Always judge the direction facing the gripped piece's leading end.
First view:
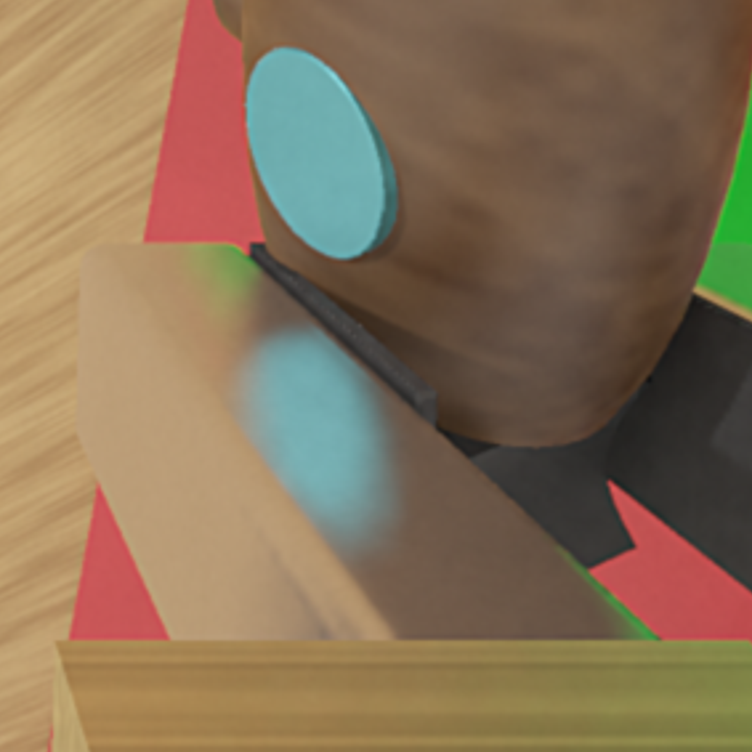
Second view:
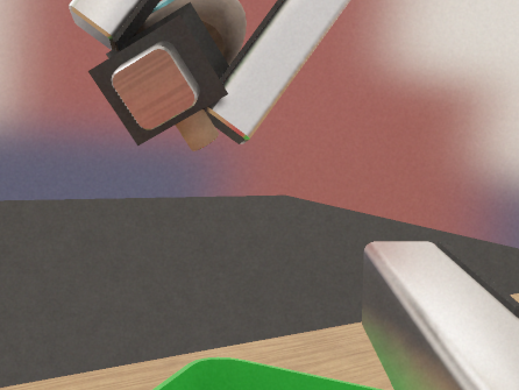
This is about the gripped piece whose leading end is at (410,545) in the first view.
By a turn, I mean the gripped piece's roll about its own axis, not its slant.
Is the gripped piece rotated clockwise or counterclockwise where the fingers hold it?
Clockwise
